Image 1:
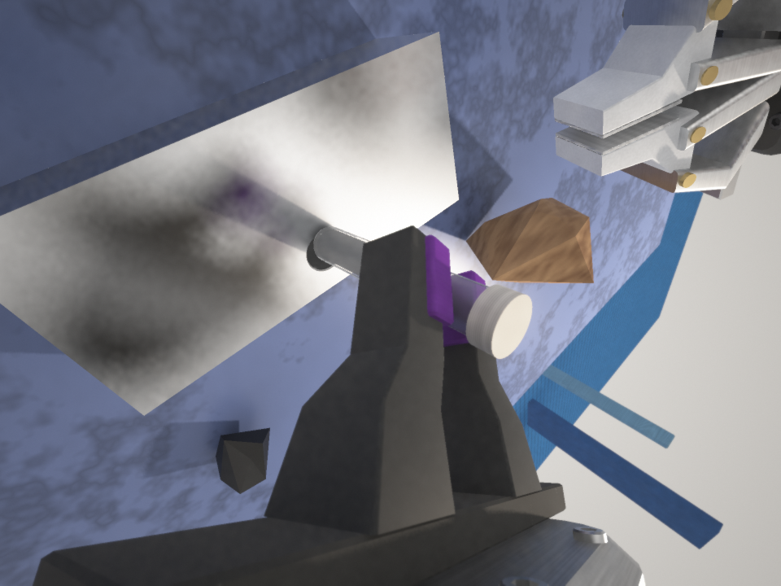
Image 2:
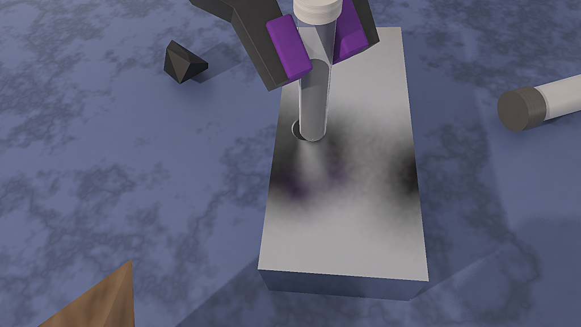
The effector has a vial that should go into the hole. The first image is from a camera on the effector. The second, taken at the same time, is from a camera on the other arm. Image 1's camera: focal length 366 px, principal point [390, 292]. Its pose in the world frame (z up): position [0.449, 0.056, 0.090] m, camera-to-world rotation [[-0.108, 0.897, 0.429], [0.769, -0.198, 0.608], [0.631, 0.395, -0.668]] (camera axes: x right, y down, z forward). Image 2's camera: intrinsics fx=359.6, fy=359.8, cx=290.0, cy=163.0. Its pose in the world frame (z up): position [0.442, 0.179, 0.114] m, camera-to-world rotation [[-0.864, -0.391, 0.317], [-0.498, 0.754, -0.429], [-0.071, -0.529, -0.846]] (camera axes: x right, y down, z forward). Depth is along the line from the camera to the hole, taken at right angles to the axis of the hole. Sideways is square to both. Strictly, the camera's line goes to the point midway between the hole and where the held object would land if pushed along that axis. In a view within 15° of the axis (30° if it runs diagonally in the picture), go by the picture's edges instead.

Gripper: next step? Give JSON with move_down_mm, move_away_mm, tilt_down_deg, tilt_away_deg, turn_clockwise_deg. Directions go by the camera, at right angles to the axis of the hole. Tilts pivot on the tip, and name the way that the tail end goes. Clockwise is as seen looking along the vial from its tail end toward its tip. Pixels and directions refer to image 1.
{"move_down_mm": 2.6, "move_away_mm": 1.2, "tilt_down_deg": 4, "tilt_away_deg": 1, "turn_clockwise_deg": 0}
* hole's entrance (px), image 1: [324, 252]
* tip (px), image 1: [327, 243]
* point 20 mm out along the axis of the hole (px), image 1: [366, 278]
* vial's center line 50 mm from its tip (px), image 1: [471, 308]
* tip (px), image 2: [312, 131]
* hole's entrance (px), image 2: [306, 128]
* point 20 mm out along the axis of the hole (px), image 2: [304, 91]
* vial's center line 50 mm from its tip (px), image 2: [317, 20]
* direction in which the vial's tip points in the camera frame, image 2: [0.03, 0.49, 0.87]
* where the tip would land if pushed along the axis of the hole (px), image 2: [312, 131]
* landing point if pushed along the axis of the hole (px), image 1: [326, 242]

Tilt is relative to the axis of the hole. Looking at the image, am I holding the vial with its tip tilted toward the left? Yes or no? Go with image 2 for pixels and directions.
Yes
